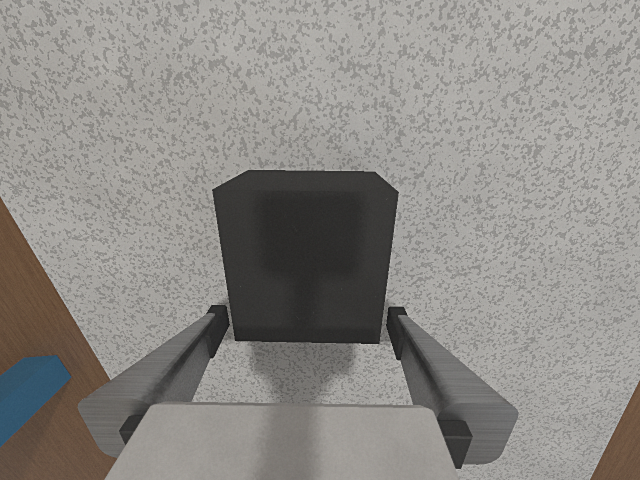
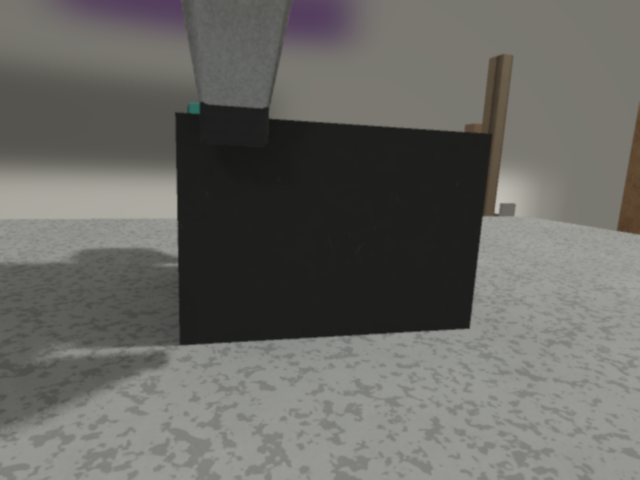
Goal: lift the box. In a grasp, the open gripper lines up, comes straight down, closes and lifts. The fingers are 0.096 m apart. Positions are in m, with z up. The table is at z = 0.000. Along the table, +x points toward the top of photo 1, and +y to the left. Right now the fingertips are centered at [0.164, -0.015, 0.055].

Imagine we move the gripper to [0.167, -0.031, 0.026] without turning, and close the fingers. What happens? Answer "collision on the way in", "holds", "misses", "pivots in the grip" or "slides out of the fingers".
collision on the way in

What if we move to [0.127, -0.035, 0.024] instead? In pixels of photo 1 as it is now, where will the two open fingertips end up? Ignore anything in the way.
[274, 328] and [399, 329]

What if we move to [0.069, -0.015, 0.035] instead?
[252, 392] and [369, 394]
